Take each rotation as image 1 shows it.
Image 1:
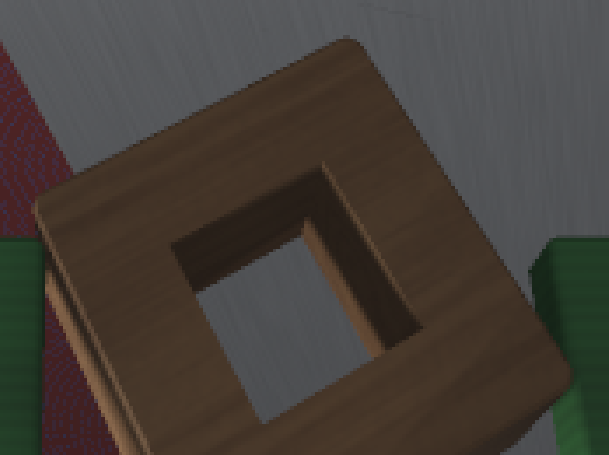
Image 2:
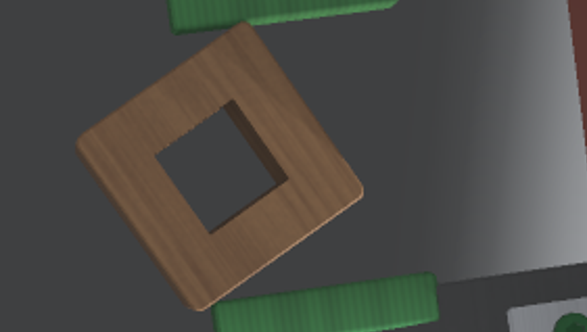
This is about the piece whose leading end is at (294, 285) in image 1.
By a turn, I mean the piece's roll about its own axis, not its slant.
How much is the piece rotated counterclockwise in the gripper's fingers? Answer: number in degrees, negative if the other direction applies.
27
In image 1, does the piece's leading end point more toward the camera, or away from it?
toward
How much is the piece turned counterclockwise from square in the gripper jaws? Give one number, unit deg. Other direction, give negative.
27
